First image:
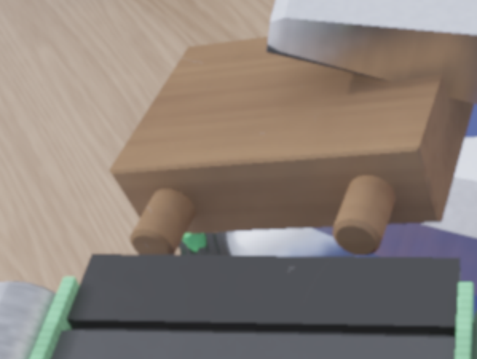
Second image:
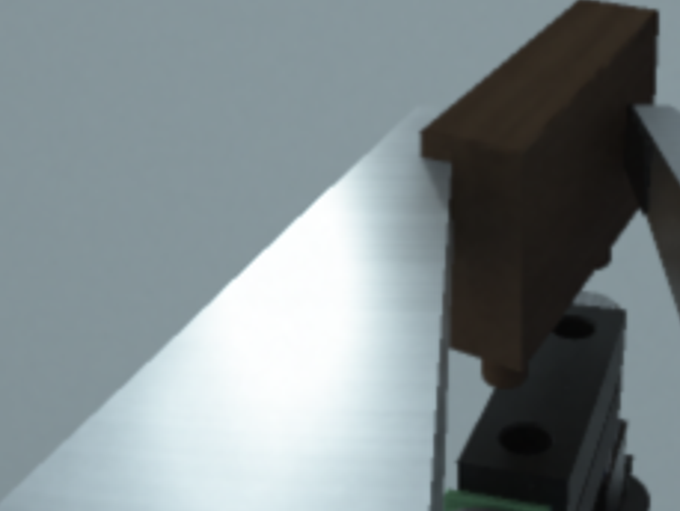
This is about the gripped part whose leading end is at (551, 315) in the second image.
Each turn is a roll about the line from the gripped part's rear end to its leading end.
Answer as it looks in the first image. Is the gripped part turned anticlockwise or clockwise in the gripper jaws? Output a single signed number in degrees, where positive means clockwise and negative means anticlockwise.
-28

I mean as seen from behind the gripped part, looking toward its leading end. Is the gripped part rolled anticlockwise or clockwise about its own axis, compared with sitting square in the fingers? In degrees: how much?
28 deg clockwise

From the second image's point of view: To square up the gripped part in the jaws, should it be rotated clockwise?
no
